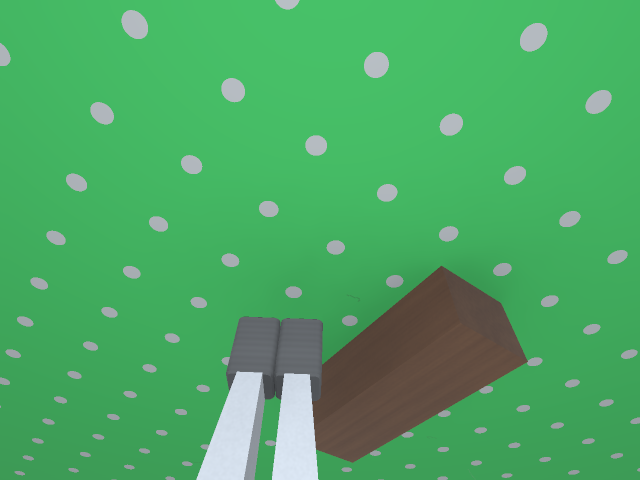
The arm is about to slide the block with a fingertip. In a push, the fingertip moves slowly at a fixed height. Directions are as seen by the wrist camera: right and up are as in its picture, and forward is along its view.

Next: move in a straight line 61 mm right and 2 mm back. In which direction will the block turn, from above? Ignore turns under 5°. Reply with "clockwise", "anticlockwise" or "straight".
clockwise
